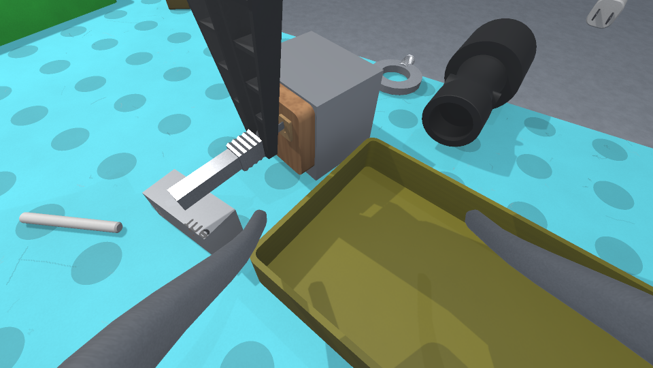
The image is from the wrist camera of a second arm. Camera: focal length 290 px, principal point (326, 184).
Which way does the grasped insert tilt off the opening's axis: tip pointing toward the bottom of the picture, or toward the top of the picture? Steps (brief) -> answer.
Tip at (283, 124)
50 mm back along its center line: (192, 189)
If it were straight, that would be at (184, 179)
The difference has a component of 12.2 px toward the bottom of the picture
At about 2.56 px/mm, that's 12.2 / 2.56 = 4.8 mm
Its back end leans asin(4.8 / 50) = 6° that way, so its tip points toward the top of the picture
Answer: up

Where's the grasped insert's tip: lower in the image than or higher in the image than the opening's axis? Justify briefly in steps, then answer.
Tip at (283, 124), opening at (284, 128)
Gap along the axis ≈ 0.3 mm
Pushed straight in, it lands at (284, 124)
Its miss has a component of 3.8 px toward the top of the picture
Scale that way ≈ 2.14 px/mm
Offset = 3.8 / 2.14 = 1.8 mm
Answer: higher

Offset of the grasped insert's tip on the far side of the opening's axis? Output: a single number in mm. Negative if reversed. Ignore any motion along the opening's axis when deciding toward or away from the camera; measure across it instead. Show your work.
Tip at (283, 124), opening at (284, 128)
Gap along the axis ≈ 0.3 mm
Pushed straight in, it lands at (284, 124)
Its miss has a component of 1.7 px to the near side
Scale that way ≈ 0.9 px/mm
Offset = 1.7 / 0.9 = 1.9 mm
Answer: -1.9
